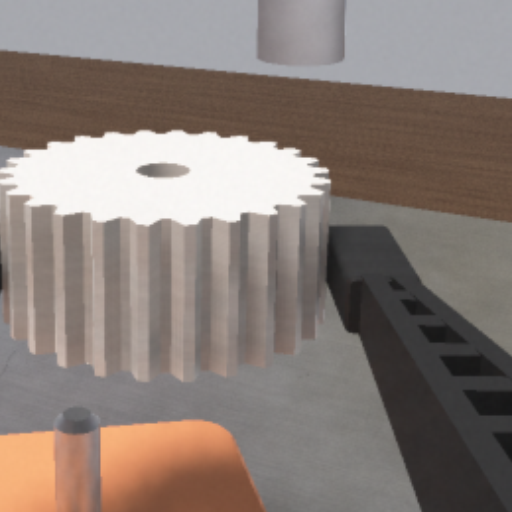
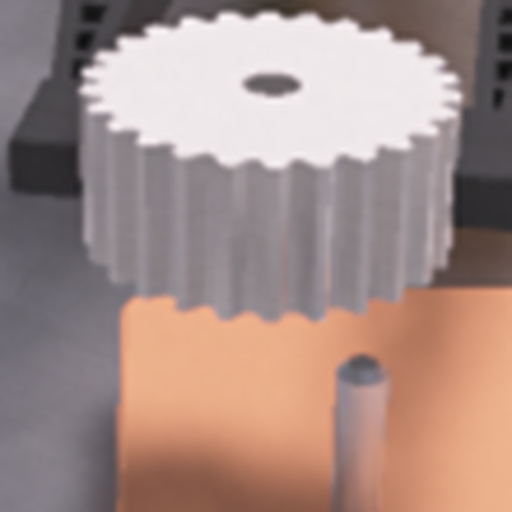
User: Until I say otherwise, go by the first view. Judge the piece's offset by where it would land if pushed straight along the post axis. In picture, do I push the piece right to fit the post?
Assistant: No

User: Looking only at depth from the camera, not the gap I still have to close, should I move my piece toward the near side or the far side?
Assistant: Toward the far side.
